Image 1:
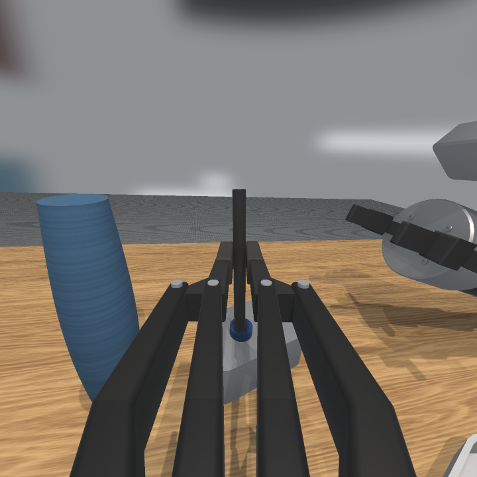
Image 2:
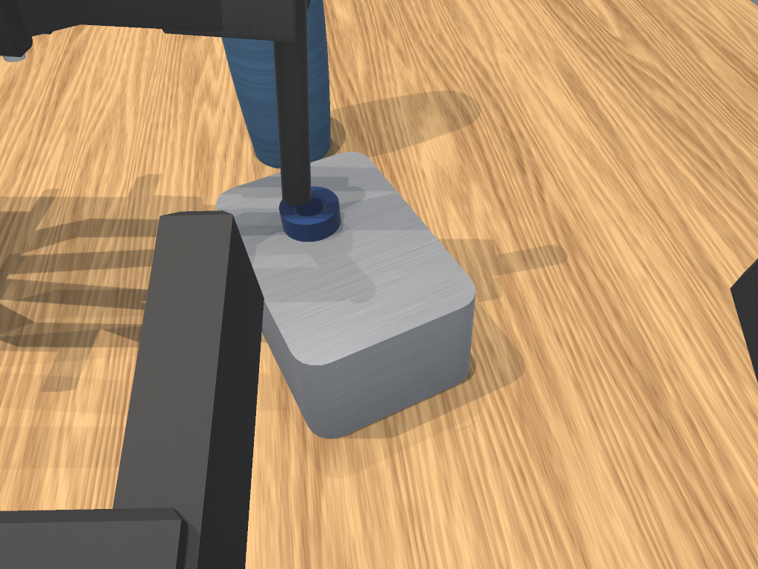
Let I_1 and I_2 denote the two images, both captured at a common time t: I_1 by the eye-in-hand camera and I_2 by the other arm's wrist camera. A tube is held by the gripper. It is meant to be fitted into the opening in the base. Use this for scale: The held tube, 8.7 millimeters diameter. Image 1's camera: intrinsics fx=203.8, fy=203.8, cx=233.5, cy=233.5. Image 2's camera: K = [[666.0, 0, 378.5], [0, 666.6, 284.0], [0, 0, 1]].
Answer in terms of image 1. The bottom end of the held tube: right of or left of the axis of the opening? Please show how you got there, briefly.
Tip at (239, 327), opening at (241, 325)
Gap along the axis ≈ 1.8 mm
Pushed straight in, it lands at (239, 329)
Its miss has a component of 1.4 px left
Scale that way ≈ 1.28 px/mm
Offset = 1.4 / 1.28 = 1.1 mm
So: left
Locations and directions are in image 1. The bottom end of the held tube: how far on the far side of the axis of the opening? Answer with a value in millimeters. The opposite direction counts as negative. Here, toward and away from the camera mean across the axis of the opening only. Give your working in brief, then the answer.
Image 1: tip at (239, 327), opening at (241, 325)
Image 2: tip at (296, 197), opening at (309, 204)
Let g be the gap along the axis, d the offset away from image 1's camera, and s the offset to the right in image 1
s ≈ -1.1 mm
In image 1 it looks -1.4 mm out along the axis: 0.7 g + 0.71 d = -1.4
In image 2 it looks 2.8 mm out along the axis: 0.78 g - 0.18 d - 0.6 s = 2.8
Solving: g = 1.9 mm, d = -3.8 mm
So: -3.8
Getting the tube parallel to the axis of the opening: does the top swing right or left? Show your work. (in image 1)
Tip at (239, 327)
50 mm back along its center line: (239, 268)
If it were straight, that would be at (244, 271)
The difference has a component of 5.4 px left
At about 1.44 px/mm, that's 5.4 / 1.44 = 3.8 mm
Its top leans asin(3.8 / 50) = 4° that way, so its tip points right
So: right
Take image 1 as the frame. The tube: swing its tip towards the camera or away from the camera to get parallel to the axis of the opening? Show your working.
Tip at (239, 327)
50 mm back along its center line: (239, 268)
If it were straight, that would be at (244, 271)
The difference has a component of 3.3 px away from the camera
At about 0.76 px/mm, that's 3.3 / 0.76 = 4.3 mm
Its top leans asin(4.3 / 50) = 5° that way, so its tip points towards the camera
So: away
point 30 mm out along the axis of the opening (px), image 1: (244, 294)
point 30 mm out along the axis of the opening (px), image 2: (295, 118)
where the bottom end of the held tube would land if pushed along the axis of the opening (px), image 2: (297, 202)
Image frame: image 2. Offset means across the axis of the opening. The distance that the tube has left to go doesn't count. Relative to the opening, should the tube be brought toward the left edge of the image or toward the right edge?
It should be brought toward the right edge.
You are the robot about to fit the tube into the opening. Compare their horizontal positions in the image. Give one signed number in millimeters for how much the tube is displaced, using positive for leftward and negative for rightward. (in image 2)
+3.3 mm
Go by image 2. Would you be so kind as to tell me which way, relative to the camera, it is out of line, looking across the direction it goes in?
Away from the camera
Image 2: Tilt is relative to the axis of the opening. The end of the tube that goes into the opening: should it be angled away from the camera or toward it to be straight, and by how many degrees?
Away from the camera, 3°
